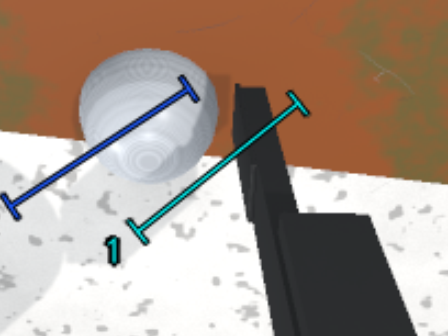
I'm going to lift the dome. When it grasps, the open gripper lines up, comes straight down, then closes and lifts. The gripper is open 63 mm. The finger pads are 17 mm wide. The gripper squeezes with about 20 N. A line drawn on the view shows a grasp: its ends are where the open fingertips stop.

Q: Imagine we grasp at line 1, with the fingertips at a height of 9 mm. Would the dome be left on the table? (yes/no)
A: yes
